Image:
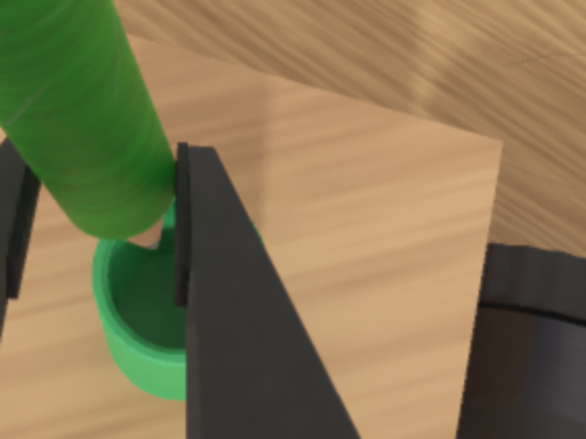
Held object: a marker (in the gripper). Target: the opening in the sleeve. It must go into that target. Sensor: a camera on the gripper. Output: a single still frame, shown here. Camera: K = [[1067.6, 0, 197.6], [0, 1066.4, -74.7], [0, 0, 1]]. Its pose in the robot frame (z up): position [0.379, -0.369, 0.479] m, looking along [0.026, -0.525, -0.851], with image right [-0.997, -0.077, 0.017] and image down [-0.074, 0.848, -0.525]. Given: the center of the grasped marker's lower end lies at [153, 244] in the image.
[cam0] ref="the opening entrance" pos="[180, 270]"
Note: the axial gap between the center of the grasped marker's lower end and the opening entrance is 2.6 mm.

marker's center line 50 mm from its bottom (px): [73, 100]
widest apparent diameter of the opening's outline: 149 px
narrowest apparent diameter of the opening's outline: 146 px
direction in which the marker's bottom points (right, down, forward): [0.11, 0.52, 0.84]
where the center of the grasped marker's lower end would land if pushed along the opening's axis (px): [153, 249]
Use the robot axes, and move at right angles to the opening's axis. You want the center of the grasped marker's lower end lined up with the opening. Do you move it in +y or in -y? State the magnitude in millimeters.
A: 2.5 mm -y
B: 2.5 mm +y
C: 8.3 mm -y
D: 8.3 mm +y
B
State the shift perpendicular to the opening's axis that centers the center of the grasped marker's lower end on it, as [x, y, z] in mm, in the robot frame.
[-3.9, 2.5, 0.0]
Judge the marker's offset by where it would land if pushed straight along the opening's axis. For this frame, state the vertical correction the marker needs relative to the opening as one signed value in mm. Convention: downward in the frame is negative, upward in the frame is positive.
-2.8 mm
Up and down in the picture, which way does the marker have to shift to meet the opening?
Down
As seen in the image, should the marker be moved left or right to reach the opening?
Right
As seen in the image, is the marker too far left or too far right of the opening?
Too far left
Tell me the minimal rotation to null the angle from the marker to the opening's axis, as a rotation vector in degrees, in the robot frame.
[0, -8, 0]
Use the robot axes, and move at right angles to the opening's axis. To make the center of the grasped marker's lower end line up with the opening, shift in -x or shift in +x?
-x
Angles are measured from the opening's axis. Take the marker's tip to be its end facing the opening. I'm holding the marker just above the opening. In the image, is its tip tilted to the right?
Yes
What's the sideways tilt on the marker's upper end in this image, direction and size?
Left, 8°
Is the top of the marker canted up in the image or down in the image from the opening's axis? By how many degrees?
0°
